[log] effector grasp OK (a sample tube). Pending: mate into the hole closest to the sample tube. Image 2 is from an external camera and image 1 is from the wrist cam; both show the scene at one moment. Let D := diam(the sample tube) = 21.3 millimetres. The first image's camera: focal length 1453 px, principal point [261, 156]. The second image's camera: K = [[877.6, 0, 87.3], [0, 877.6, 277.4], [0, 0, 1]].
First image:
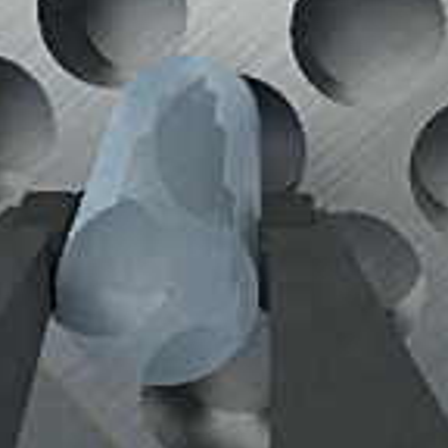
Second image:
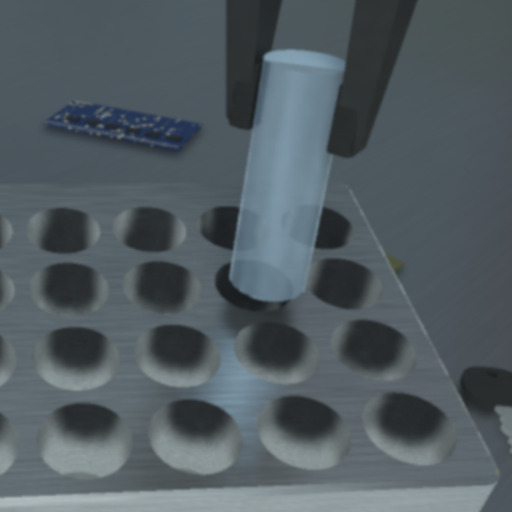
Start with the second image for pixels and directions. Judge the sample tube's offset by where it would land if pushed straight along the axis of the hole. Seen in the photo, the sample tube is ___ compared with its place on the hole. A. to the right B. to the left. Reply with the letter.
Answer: A
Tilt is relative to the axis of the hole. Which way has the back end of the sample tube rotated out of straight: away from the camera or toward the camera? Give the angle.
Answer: Away from the camera, 11°
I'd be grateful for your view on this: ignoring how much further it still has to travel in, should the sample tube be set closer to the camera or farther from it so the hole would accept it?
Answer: farther
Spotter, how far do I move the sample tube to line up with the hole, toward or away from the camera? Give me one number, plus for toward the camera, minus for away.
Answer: -6 mm
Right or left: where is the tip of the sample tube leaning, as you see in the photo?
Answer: right
